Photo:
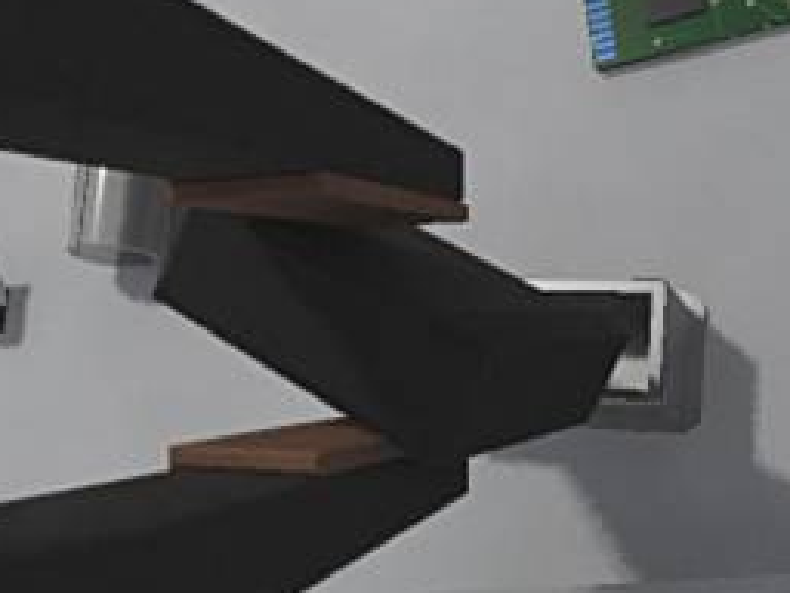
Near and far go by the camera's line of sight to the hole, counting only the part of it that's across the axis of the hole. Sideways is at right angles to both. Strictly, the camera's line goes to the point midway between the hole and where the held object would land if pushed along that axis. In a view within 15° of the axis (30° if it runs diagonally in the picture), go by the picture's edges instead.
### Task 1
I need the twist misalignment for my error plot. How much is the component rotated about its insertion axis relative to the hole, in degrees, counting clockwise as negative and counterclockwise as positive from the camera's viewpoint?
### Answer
-25.5°
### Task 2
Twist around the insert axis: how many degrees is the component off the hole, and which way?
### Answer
25.5°, clockwise
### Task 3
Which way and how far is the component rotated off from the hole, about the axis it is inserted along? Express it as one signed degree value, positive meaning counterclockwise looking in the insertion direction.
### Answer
-25.5°
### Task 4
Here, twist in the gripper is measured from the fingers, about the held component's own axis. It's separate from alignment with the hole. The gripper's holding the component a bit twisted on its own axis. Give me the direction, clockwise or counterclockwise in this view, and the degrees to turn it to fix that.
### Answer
Counterclockwise, 27.6°
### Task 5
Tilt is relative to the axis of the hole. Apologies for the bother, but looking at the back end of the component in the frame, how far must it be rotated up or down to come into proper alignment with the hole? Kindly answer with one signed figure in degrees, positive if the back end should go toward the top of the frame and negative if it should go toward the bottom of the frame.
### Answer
+10.2°
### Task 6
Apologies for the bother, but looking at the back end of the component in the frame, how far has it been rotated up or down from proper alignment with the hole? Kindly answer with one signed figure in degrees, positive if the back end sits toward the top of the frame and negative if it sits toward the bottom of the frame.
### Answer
-10.2°
